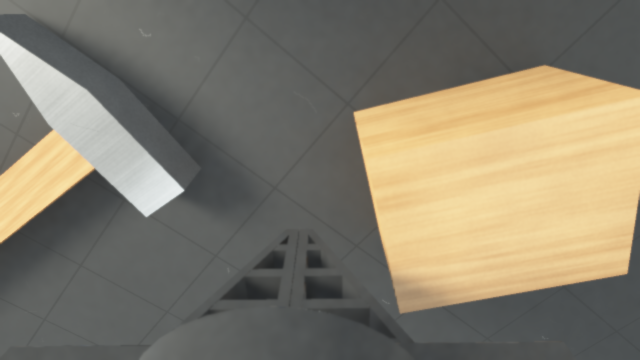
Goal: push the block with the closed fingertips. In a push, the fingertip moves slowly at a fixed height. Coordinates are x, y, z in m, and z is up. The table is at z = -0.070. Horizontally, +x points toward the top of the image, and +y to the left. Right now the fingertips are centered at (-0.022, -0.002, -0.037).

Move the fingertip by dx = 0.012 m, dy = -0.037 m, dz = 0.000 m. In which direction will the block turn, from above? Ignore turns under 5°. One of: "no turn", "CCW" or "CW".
no turn

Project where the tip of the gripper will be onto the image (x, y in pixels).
(409, 214)

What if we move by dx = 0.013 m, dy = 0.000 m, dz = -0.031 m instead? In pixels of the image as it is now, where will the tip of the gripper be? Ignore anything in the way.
(304, 172)

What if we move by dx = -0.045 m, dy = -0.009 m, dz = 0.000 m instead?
(325, 334)
